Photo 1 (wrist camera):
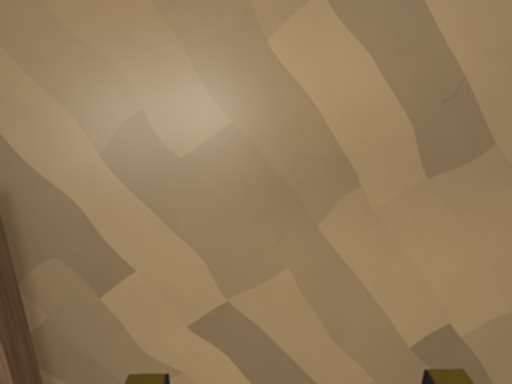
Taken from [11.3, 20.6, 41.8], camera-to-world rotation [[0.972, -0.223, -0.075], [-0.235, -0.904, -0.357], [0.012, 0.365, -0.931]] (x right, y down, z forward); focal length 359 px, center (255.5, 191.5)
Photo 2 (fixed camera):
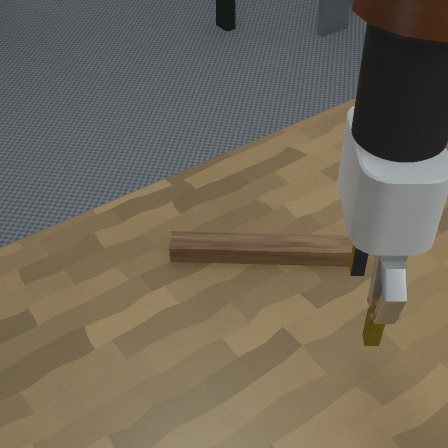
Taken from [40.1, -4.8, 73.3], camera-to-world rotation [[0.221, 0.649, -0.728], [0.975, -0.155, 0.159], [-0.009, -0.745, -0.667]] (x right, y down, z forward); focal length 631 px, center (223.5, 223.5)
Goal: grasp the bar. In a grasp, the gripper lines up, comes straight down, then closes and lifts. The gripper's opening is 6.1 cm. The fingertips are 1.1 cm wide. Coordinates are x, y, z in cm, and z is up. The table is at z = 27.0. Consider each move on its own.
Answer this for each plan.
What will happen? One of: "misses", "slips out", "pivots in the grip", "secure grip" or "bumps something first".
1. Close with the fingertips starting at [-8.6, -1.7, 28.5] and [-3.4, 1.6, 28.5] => slips out
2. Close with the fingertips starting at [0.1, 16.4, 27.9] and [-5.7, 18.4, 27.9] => secure grip
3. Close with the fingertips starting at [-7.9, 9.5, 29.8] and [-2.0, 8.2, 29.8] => misses
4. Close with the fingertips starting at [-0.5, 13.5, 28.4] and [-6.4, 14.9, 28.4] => secure grip
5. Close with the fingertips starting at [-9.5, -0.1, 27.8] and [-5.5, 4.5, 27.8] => bumps something first
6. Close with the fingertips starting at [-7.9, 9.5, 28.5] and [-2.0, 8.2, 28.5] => secure grip
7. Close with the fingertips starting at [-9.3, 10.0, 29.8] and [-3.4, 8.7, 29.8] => misses
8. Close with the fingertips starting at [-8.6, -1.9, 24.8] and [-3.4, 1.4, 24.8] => bumps something first
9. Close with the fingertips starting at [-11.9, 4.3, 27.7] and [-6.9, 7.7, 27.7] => bumps something first
